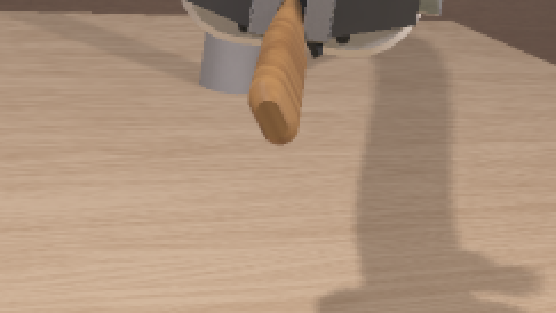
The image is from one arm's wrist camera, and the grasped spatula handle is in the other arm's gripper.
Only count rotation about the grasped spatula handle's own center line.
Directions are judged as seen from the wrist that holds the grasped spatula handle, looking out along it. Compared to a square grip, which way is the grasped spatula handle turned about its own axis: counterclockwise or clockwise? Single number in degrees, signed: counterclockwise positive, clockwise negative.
-32
